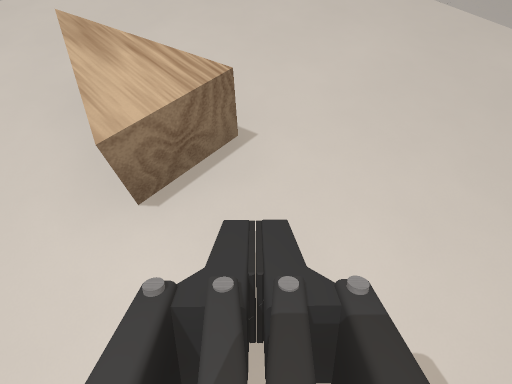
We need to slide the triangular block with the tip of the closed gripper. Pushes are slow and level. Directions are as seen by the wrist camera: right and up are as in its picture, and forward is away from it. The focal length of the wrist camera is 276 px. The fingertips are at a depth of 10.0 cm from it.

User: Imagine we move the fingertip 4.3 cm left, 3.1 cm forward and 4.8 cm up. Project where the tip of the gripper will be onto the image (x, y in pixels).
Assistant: (165, 134)

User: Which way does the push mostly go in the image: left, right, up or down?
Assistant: up

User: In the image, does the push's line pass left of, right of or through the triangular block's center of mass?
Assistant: Through it

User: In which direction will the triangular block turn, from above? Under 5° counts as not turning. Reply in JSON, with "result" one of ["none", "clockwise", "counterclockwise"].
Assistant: {"result": "none"}
